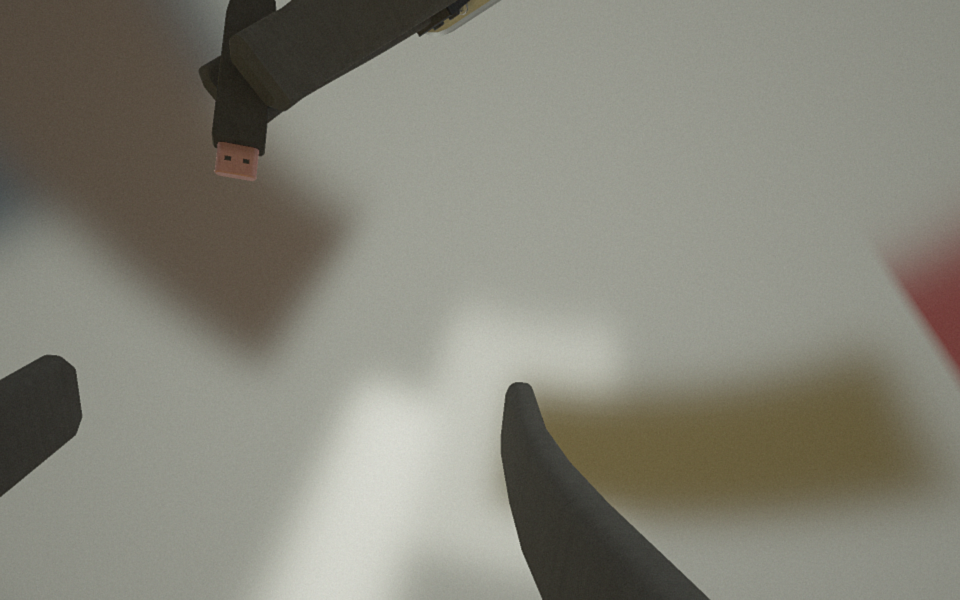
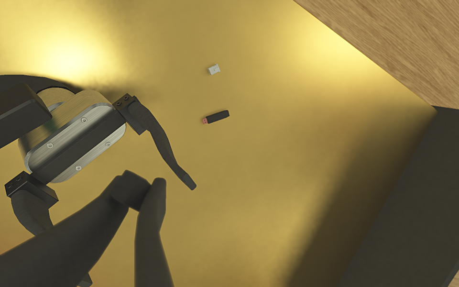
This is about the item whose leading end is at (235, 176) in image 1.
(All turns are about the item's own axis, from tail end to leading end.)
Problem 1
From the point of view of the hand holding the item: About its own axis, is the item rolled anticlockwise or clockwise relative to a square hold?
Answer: Clockwise
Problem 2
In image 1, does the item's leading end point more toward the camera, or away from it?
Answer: Toward
